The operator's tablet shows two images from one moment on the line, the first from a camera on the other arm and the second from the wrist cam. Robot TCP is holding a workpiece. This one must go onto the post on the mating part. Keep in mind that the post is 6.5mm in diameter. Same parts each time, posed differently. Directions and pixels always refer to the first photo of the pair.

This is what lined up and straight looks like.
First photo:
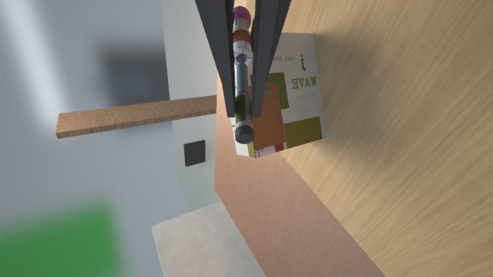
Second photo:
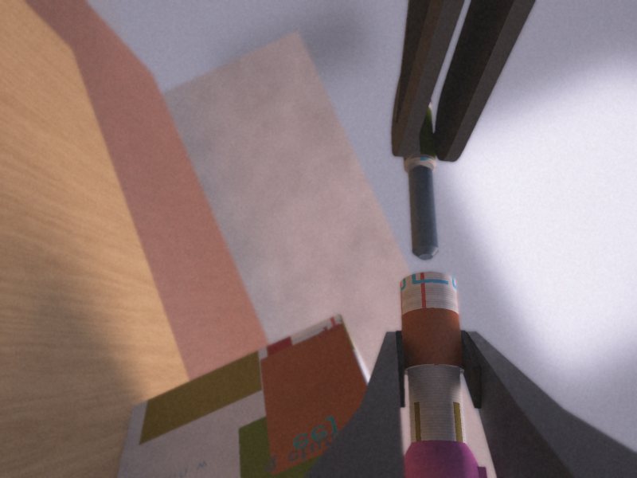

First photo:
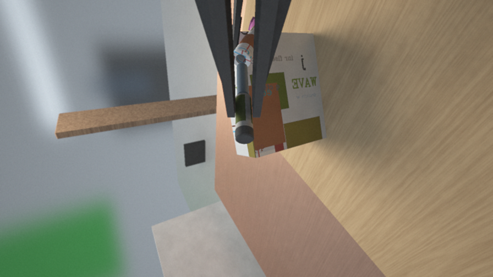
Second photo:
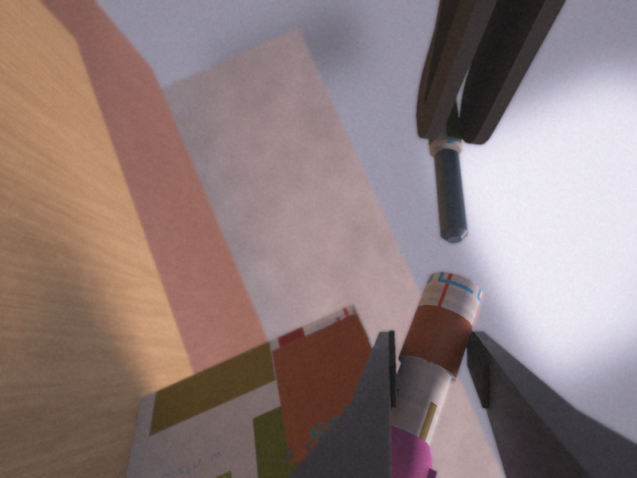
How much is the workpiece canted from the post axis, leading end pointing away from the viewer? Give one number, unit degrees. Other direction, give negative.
-4.8

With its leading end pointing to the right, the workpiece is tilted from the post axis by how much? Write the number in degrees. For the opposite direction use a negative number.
-21.4

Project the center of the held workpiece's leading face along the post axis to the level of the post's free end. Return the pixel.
(241, 70)

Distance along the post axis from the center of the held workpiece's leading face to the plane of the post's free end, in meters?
0.010 m

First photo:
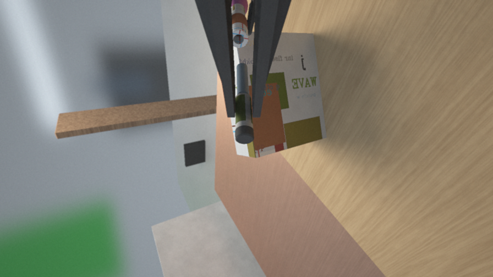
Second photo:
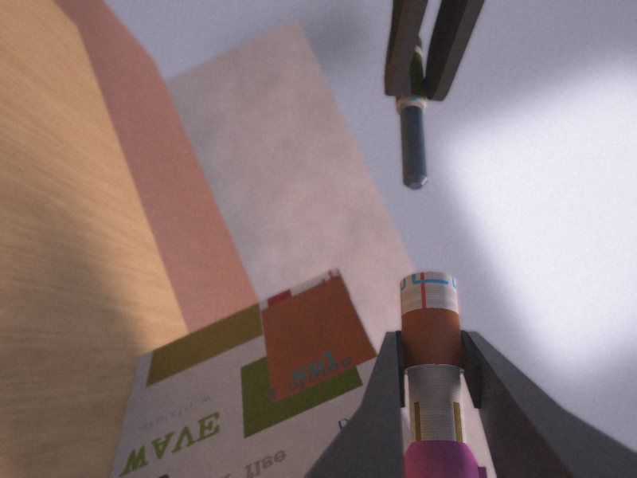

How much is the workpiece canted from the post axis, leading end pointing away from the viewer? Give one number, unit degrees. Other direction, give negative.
0.0

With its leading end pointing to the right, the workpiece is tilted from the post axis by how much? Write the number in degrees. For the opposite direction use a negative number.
0.0

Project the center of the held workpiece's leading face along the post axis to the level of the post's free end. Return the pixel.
(239, 65)

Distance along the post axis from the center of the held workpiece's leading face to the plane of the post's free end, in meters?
0.027 m

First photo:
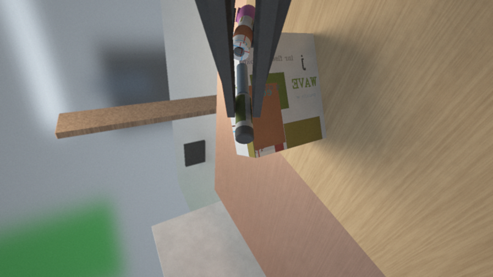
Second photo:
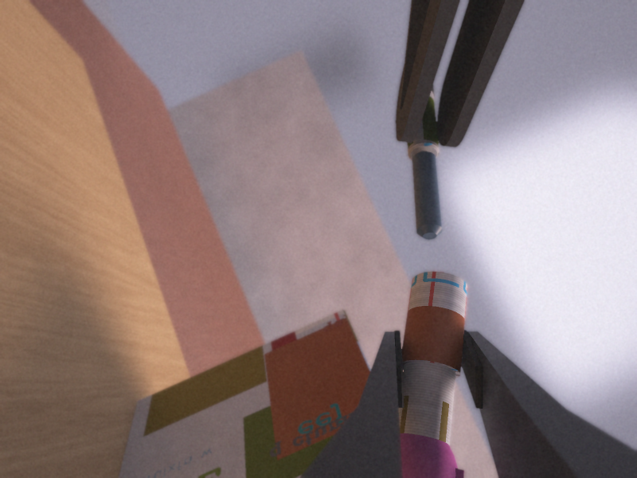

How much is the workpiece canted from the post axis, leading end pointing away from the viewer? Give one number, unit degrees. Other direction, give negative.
-2.8

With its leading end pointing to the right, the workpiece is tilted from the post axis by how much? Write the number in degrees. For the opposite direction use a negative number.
-9.5

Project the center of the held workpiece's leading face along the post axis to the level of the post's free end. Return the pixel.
(239, 65)

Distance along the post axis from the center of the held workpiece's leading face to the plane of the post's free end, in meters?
0.013 m
